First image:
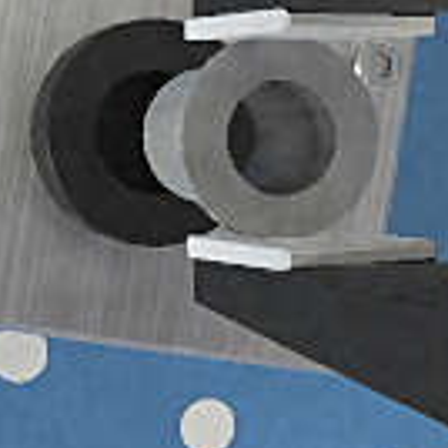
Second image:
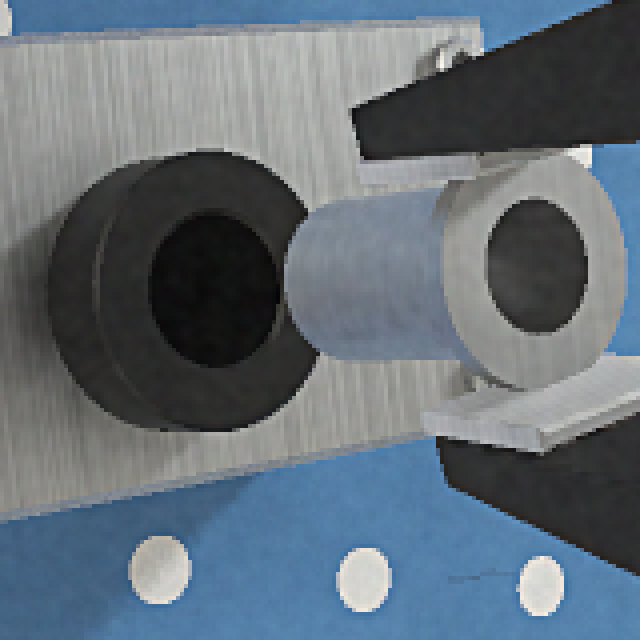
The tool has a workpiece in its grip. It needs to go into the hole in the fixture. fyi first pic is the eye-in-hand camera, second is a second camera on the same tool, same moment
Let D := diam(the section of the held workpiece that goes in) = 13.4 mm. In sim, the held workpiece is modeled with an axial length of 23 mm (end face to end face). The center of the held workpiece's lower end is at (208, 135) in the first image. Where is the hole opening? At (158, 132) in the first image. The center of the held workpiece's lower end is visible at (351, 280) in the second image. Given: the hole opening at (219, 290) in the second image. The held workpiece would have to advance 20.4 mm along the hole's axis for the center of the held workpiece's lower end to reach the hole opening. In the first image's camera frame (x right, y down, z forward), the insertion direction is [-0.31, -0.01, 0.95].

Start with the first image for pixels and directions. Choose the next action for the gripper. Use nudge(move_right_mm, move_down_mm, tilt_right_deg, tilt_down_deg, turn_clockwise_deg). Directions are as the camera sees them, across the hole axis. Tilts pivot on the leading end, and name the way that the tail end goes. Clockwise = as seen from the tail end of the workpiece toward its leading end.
nudge(0.0, -0.1, 0, 0, 0)
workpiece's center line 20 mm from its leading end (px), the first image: (270, 137)
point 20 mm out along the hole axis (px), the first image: (207, 134)
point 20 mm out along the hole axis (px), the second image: (348, 281)
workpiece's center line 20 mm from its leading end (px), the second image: (509, 268)
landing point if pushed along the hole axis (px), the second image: (218, 290)
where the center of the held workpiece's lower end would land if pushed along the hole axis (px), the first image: (158, 133)
